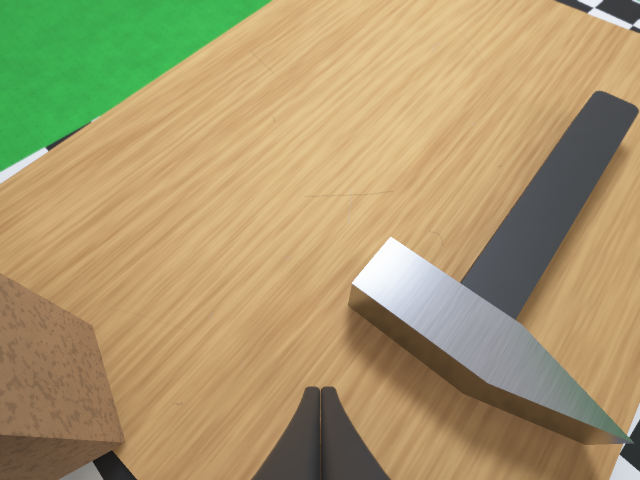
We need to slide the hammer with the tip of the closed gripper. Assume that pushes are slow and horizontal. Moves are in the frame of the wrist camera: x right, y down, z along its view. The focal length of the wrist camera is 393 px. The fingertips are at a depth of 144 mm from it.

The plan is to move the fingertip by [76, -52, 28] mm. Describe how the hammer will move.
It slides, and turns clockwise by about 50° (seen from above).

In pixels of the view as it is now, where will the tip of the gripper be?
[492, 255]

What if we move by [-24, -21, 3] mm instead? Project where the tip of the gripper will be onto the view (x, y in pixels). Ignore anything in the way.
[256, 340]

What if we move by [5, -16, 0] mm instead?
[335, 355]
